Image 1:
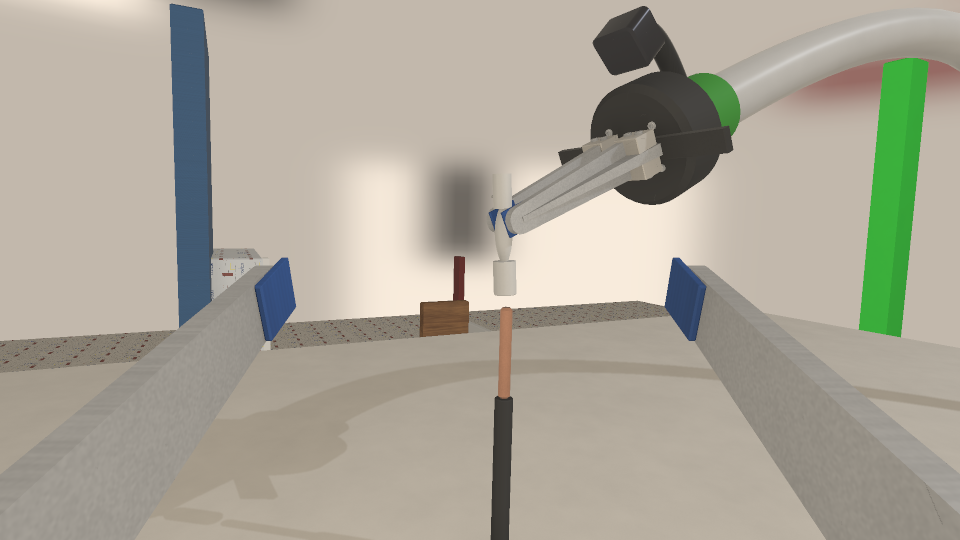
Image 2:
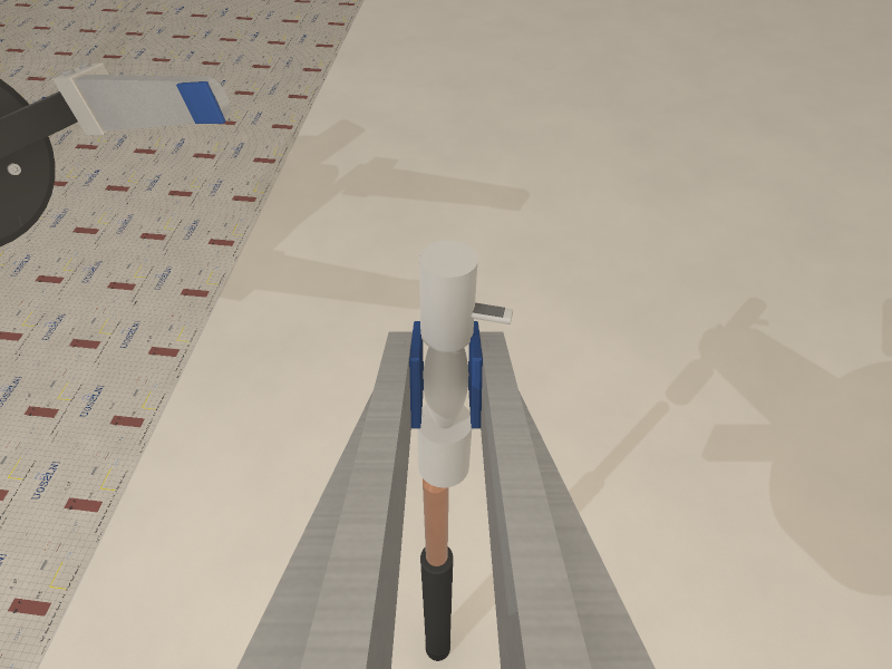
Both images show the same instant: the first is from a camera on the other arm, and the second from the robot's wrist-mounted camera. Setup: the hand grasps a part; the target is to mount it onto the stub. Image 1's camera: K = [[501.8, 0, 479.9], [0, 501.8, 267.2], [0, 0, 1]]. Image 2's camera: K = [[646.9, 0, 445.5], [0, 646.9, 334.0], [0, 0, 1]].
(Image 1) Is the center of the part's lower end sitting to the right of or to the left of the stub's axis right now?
left
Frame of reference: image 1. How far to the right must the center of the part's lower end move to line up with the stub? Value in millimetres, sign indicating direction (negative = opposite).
+1.0
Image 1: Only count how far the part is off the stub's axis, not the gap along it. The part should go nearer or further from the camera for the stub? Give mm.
Nearer, 1.8 mm.
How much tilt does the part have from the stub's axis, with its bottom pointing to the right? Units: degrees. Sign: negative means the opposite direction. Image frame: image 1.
+3
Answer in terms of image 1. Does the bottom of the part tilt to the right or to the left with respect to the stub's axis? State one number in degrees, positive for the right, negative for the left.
+3
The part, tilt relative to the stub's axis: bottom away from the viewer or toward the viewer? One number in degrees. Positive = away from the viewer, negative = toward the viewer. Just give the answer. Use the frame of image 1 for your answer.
+2
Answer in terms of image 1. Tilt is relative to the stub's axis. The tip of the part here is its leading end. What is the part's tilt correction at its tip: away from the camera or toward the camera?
The tip needs 2° toward the camera.
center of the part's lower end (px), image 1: (505, 294)
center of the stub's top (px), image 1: (506, 307)
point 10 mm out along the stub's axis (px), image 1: (507, 289)
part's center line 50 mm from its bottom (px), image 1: (502, 202)
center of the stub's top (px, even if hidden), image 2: (435, 478)
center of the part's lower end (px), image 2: (443, 465)
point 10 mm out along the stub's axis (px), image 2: (435, 458)
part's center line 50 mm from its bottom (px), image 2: (447, 321)
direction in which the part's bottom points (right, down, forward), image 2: [-0.02, 0.70, 0.71]
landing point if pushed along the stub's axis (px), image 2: (443, 479)
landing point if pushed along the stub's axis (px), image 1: (504, 306)
